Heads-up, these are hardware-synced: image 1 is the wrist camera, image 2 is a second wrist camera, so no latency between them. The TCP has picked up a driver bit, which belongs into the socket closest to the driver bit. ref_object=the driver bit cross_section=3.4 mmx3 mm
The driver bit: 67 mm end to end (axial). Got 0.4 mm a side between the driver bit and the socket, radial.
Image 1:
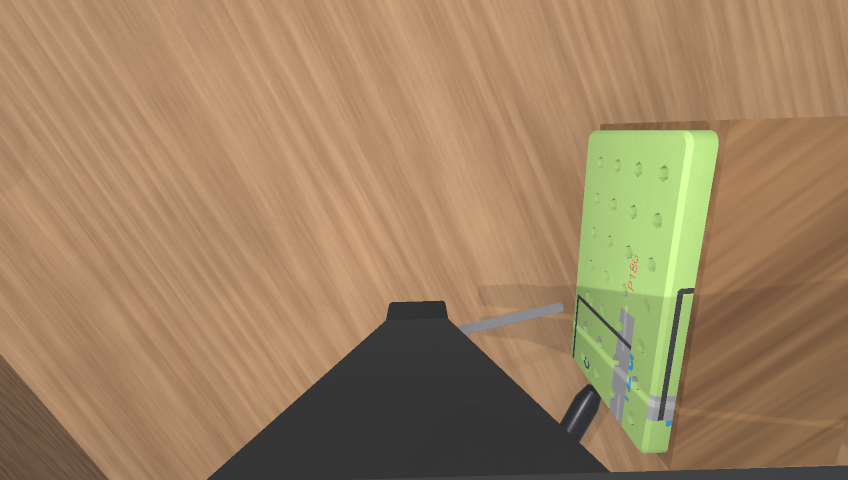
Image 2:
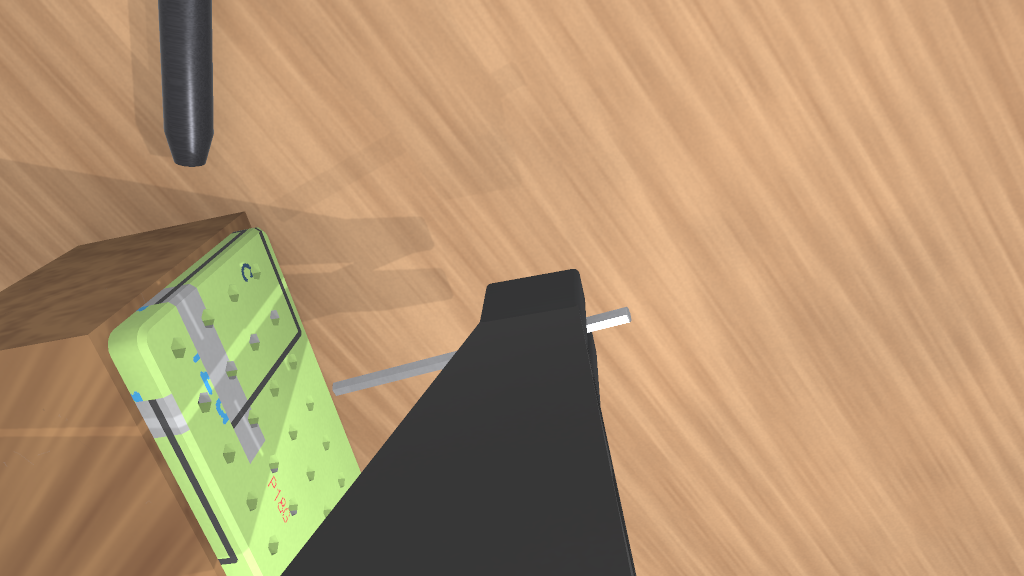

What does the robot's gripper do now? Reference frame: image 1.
Swing the driver bit's tail end 11 deg up in the image, pivoting on its leading end. Roll it 4 deg clockwise, as seen from its tail end. Shift the driver bit 1.6 mm down in the image and 1.7 mm away from the camera. Then slide it straight in.
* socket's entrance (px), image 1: (602, 310)
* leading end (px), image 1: (561, 306)
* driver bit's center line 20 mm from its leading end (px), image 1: (504, 320)
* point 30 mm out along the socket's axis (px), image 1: (514, 313)
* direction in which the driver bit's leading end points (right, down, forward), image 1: [0.97, -0.21, 0.07]
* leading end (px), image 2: (336, 388)
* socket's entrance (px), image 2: (274, 388)
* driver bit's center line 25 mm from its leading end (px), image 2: (435, 363)
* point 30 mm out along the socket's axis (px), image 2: (401, 368)
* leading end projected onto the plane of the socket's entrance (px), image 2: (276, 398)
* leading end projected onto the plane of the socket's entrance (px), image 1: (604, 305)
